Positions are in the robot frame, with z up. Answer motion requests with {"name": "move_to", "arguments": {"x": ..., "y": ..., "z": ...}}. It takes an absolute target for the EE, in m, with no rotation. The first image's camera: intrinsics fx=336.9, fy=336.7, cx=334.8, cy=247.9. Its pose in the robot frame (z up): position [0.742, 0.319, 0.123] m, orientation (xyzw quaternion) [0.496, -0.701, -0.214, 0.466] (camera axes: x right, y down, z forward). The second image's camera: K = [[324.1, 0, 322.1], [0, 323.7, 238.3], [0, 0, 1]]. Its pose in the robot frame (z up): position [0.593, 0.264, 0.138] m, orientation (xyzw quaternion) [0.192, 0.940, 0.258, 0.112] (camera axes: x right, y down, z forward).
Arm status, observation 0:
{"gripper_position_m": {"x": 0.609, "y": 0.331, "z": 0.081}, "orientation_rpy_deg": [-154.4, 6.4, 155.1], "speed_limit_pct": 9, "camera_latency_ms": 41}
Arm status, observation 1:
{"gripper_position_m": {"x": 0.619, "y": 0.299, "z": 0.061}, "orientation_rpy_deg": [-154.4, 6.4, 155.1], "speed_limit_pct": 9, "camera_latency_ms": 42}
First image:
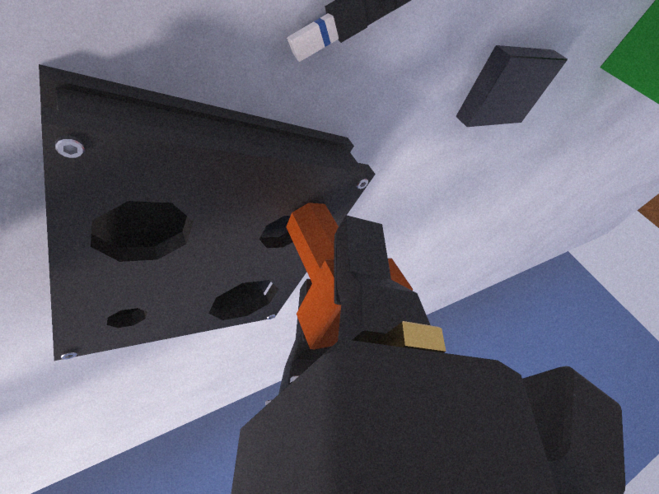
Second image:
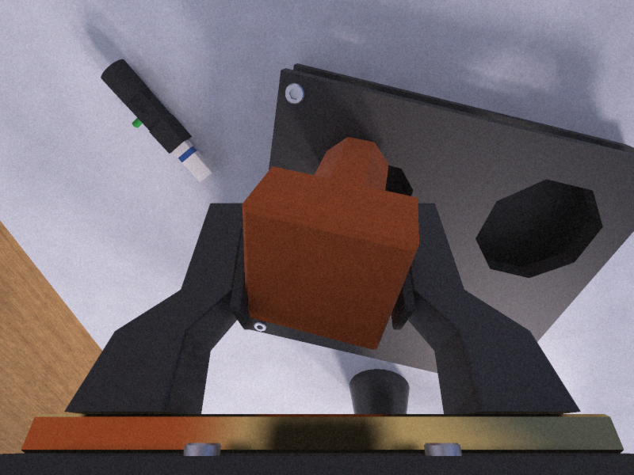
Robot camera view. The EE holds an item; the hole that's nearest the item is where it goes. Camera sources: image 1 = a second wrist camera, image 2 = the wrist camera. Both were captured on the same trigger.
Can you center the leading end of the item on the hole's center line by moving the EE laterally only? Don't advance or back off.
{"name": "move_to", "arguments": {"x": 0.615, "y": 0.312, "z": 0.061}}

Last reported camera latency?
42 ms
